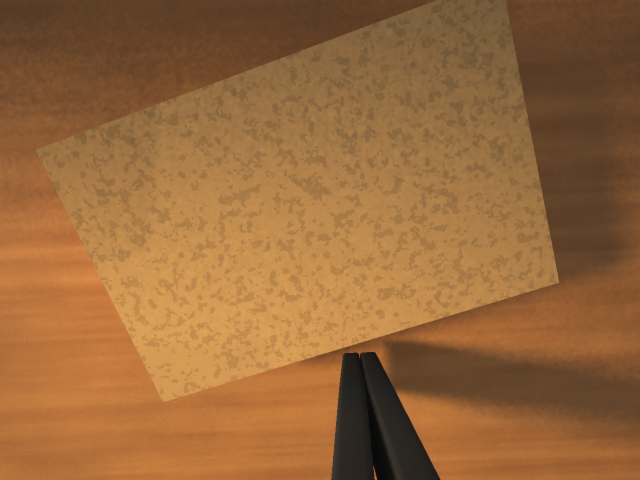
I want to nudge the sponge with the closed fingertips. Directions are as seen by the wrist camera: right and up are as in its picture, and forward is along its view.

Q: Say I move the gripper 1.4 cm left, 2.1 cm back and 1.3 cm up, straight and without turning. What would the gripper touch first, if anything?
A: The sponge

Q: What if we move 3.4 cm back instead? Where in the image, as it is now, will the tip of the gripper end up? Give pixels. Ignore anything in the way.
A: [378, 443]
